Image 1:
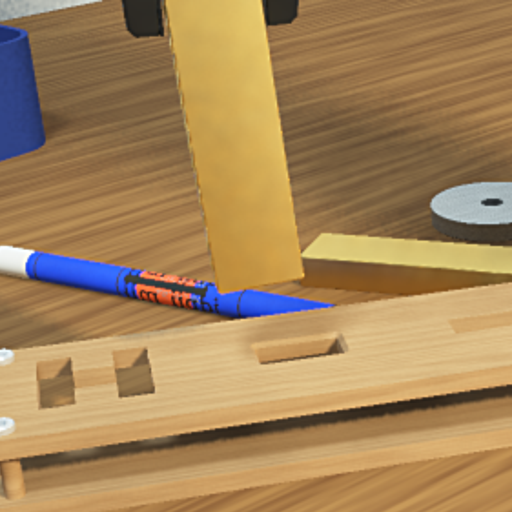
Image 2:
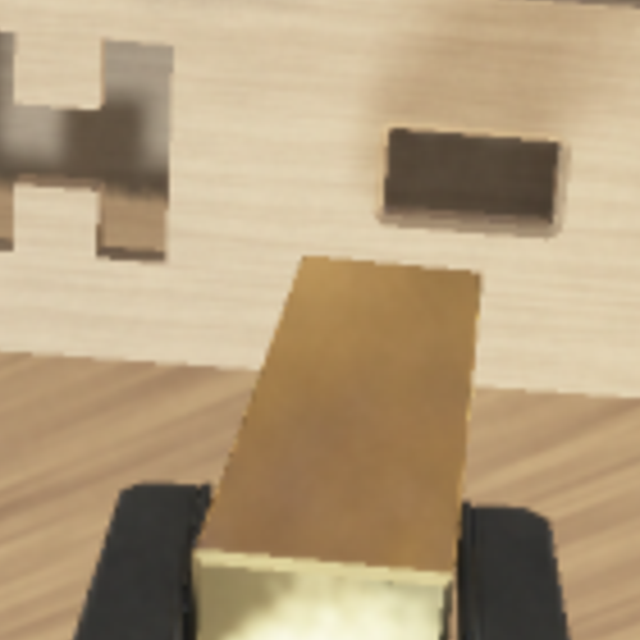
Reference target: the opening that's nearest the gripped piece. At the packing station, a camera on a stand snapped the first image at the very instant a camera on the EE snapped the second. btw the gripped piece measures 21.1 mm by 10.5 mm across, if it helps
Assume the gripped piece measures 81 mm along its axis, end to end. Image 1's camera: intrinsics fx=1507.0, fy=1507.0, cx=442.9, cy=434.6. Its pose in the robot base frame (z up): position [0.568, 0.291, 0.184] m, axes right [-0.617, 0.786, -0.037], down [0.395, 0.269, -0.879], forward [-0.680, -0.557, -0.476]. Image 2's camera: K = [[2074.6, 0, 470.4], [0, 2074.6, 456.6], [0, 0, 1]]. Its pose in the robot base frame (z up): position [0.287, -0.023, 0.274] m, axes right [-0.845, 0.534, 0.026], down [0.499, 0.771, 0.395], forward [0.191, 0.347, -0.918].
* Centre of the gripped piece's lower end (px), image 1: (258, 280)
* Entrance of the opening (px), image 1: (299, 348)
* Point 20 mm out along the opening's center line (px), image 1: (292, 275)
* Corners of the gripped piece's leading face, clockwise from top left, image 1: (216, 280), (295, 265), (302, 279), (220, 294)
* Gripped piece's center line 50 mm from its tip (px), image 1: (224, 77)
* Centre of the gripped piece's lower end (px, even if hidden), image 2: (389, 304)
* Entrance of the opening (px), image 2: (471, 180)
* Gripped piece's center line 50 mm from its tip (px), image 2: (352, 472)
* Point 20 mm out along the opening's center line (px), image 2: (476, 227)
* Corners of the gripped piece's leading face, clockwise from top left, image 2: (307, 258), (477, 274), (470, 349), (302, 333)
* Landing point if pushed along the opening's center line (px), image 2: (391, 243)
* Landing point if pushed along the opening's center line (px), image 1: (267, 367)
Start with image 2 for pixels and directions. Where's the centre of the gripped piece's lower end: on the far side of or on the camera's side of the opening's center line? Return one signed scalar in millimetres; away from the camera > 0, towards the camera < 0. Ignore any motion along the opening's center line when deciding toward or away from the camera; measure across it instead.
7.9
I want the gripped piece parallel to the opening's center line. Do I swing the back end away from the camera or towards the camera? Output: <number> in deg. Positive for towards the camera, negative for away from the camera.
-1
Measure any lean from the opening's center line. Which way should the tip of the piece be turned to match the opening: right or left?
Left
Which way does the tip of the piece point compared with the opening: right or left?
Right
